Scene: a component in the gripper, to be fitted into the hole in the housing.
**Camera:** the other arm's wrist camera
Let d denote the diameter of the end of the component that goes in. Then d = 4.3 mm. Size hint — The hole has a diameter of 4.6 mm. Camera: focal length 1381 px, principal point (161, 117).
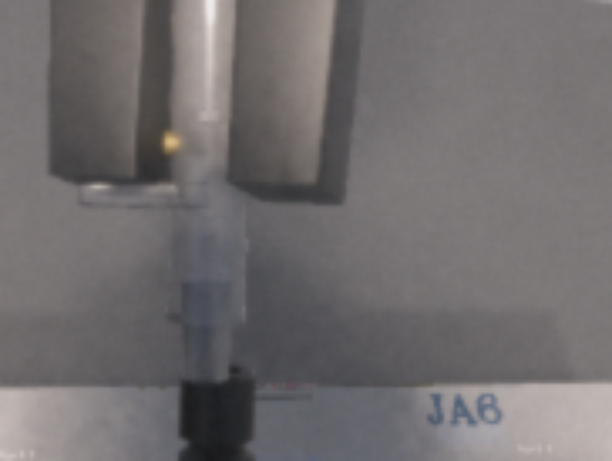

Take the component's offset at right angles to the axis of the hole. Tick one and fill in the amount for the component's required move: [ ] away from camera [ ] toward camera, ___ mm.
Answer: Away from camera, 7 mm
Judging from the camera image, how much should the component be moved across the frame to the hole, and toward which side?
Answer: 1 mm toward the right
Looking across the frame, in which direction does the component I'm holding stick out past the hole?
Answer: To the left.
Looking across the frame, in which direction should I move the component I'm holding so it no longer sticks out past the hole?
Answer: To the right.
